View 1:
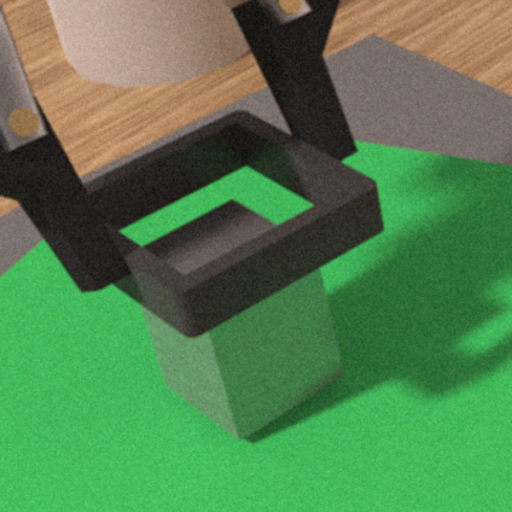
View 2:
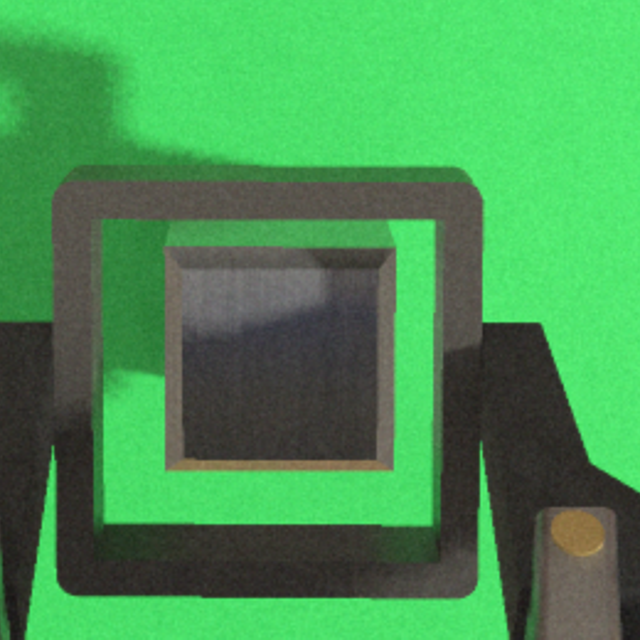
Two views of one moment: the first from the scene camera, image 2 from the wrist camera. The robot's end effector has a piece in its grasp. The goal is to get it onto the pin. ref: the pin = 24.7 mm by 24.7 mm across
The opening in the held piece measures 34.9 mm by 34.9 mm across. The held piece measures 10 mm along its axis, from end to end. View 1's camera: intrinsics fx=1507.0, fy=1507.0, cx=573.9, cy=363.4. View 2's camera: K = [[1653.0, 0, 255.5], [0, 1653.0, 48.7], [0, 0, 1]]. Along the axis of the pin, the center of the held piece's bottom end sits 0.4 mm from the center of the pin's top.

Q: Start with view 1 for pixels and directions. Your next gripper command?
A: It's lined up and straight, so guide it straight on.
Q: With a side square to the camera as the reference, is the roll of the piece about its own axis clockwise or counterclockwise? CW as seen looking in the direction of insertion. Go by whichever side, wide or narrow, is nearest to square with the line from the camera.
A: Counterclockwise
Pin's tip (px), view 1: (217, 243)
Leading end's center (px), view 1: (223, 238)
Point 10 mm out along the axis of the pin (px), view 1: (205, 196)
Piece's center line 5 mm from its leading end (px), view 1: (217, 215)
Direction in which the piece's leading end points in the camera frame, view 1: [0.06, 0.77, 0.63]
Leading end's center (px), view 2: (267, 364)
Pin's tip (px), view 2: (280, 365)
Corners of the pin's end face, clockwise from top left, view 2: (182, 269), (378, 269), (376, 460), (182, 459)
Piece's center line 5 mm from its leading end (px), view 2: (267, 378)
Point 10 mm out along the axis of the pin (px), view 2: (280, 394)
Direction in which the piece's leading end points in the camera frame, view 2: [0.02, -0.10, 1.00]
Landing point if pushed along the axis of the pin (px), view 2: (267, 363)
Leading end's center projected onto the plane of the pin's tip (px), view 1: (224, 240)
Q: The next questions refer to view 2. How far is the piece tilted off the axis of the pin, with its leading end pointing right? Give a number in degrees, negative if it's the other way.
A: 0.4
